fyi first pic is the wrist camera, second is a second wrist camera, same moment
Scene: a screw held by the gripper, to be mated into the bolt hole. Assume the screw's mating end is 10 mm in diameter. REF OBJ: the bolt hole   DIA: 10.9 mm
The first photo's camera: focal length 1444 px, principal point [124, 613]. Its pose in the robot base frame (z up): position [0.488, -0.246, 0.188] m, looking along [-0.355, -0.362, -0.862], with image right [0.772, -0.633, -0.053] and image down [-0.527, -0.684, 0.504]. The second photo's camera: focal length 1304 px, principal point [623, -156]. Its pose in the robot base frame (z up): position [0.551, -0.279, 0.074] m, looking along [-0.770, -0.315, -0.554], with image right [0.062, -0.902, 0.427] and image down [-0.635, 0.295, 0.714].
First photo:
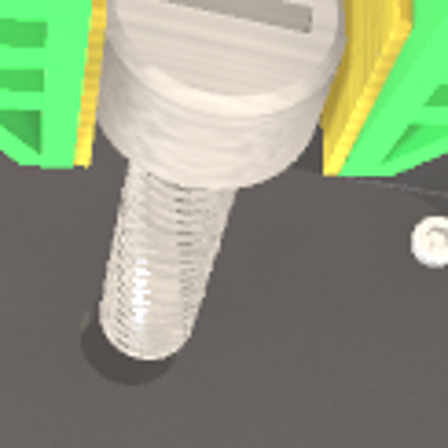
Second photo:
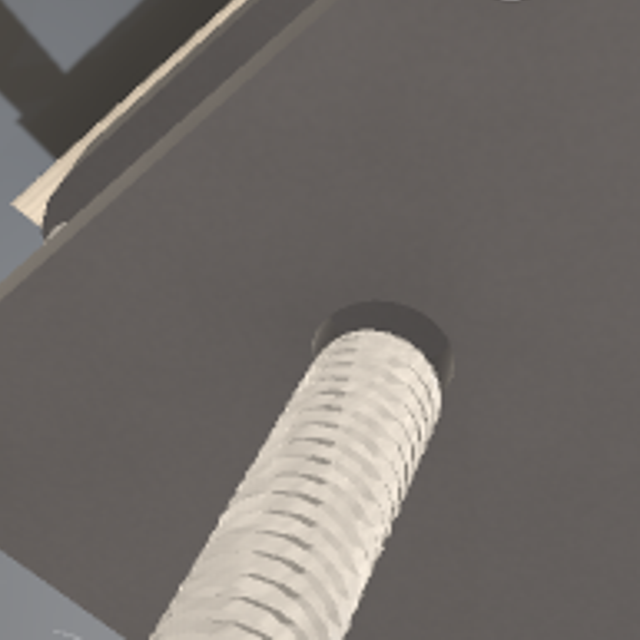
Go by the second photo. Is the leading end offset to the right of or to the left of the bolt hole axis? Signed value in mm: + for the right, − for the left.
0.2
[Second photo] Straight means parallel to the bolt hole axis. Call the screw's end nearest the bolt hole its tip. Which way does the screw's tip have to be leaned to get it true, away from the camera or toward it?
Toward
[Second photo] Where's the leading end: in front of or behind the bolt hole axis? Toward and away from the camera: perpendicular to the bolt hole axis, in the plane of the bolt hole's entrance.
In front
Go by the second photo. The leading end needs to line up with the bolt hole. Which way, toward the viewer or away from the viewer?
Away
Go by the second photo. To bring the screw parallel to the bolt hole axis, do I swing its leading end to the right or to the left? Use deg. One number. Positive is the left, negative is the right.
7.9
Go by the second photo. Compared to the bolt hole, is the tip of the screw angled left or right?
Right.
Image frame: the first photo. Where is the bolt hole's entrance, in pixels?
[130, 336]
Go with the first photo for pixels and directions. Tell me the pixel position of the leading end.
[145, 319]
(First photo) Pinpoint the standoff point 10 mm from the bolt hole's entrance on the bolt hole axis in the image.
[139, 300]
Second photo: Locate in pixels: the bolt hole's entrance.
[382, 359]
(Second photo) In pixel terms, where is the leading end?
[377, 387]
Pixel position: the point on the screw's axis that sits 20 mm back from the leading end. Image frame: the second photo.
[269, 601]
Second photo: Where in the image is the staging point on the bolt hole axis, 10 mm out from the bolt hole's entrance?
[354, 463]
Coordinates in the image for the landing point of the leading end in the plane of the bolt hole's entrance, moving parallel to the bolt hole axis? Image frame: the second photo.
[388, 347]
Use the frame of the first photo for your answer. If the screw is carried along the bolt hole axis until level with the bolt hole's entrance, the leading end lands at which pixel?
[142, 334]
